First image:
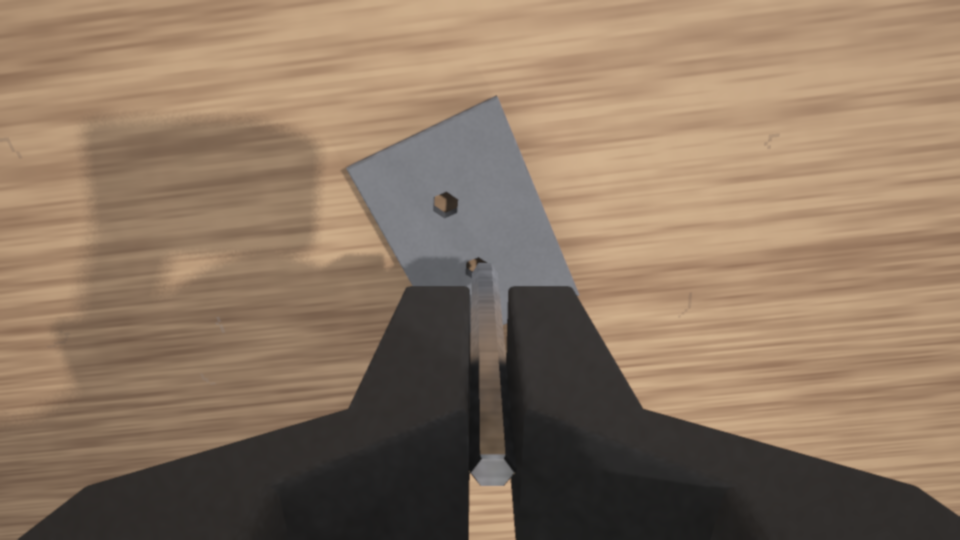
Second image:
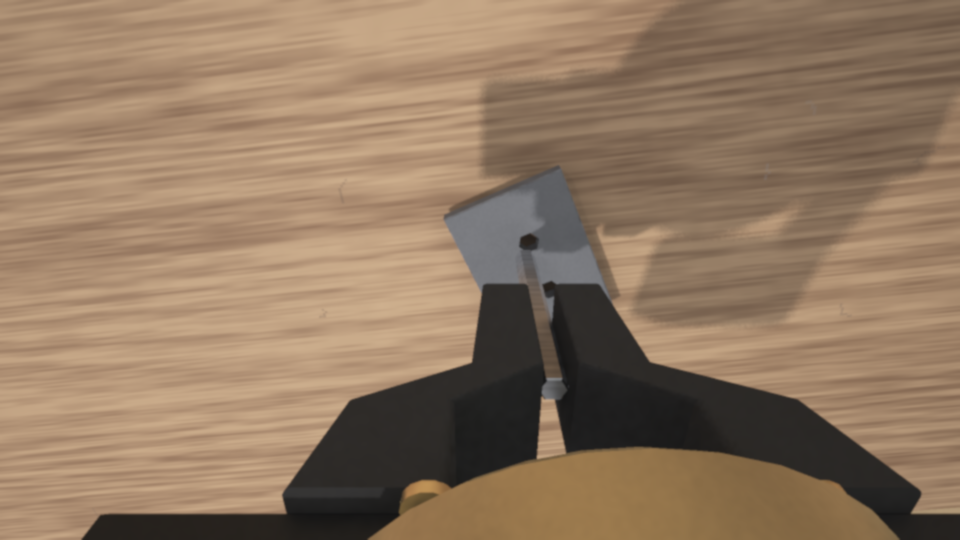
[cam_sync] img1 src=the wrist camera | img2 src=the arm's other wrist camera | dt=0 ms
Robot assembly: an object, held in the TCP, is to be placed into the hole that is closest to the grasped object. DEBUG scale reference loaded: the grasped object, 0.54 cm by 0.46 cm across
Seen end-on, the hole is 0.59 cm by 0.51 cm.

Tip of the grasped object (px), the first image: (484, 272)
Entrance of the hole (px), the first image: (477, 269)
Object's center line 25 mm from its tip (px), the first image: (487, 337)
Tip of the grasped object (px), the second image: (524, 257)
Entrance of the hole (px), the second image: (529, 242)
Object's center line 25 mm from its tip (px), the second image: (535, 306)
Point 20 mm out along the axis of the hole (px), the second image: (537, 276)
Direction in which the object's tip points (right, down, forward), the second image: [0.00, -0.44, 0.90]
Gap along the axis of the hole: 5.6 mm
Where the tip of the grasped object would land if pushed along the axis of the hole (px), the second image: (523, 248)
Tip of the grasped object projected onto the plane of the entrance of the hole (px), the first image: (484, 261)

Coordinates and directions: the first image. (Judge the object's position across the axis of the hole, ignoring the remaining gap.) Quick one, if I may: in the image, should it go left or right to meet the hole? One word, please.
left

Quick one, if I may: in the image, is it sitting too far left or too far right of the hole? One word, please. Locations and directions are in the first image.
right

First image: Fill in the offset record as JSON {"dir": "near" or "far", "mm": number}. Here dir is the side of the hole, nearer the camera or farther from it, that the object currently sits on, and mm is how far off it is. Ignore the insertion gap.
{"dir": "near", "mm": 1.7}

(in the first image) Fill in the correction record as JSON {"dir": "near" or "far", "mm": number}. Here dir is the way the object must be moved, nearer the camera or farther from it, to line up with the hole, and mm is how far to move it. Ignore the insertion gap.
{"dir": "far", "mm": 1.7}

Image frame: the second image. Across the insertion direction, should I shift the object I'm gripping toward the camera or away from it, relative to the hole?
I should shift it toward the camera.

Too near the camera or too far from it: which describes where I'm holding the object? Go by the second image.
Too far from it.
